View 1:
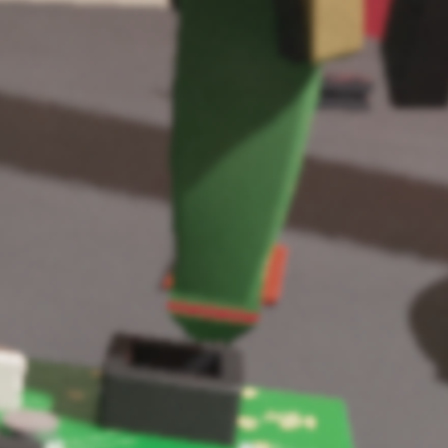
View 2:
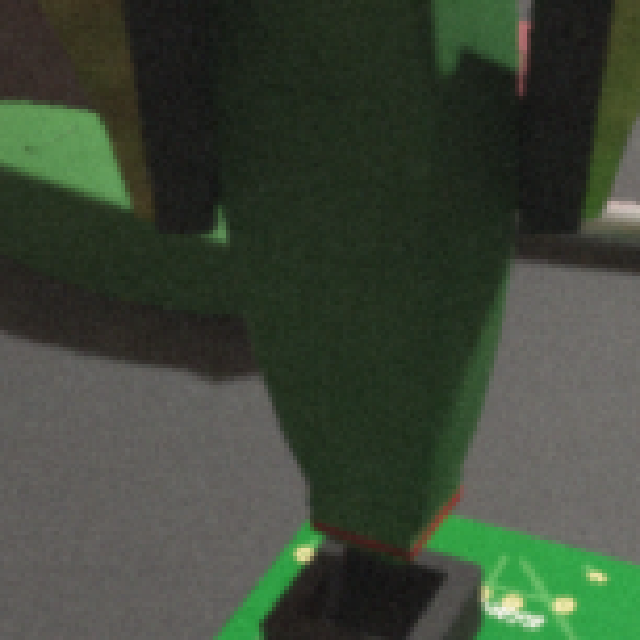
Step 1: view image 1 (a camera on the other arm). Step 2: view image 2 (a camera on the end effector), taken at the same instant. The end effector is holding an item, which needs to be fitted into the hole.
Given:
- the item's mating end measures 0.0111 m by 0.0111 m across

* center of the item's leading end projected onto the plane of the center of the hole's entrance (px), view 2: (390, 568)
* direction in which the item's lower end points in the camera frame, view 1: [-0.10, 0.95, 0.30]
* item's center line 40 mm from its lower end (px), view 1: (256, 13)
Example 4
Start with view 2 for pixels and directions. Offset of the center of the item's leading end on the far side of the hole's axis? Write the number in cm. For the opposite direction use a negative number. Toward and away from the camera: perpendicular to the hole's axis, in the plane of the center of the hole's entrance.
0.36
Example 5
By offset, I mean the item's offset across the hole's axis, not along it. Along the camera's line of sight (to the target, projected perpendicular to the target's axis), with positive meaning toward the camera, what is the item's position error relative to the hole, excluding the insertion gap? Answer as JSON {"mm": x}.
{"mm": -3.6}
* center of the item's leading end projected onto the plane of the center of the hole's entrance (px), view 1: (207, 362)
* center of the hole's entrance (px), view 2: (373, 593)
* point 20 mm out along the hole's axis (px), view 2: (364, 433)
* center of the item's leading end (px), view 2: (388, 544)
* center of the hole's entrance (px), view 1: (175, 358)
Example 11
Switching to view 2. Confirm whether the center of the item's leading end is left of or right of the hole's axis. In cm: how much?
right, 0.18 cm
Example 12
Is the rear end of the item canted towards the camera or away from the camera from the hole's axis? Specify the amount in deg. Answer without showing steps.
0 deg
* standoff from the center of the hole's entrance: 0.33 cm
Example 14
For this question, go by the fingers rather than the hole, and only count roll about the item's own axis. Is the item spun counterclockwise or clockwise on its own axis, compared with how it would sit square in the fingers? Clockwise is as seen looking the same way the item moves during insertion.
clockwise
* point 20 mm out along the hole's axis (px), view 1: (196, 203)
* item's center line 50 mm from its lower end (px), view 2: (365, 76)
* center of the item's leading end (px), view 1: (210, 337)
